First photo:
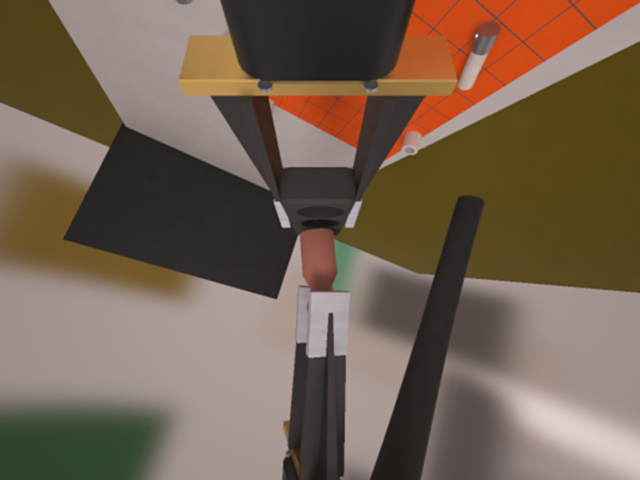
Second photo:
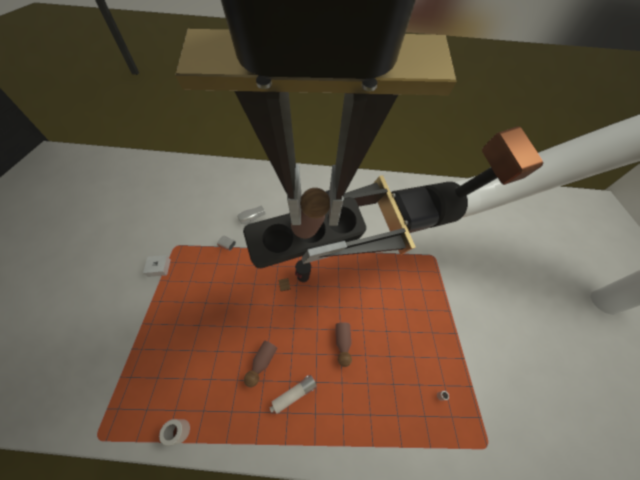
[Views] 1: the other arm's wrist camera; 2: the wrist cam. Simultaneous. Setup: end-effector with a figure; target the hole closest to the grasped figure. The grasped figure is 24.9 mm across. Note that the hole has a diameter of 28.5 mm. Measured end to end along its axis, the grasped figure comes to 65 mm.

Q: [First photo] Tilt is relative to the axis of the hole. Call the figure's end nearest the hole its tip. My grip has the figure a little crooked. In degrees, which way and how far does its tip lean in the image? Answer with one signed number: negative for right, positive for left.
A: 5°

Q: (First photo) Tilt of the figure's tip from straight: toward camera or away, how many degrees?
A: Away, 5°

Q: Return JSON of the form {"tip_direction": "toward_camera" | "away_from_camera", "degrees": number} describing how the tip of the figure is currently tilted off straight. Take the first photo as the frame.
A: {"tip_direction": "away_from_camera", "degrees": 5}

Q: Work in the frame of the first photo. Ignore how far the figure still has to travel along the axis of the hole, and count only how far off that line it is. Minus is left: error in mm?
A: -2.7 mm

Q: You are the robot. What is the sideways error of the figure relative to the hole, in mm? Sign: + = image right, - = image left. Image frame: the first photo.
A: -2.7 mm

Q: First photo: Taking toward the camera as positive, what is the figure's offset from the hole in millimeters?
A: -5.6 mm
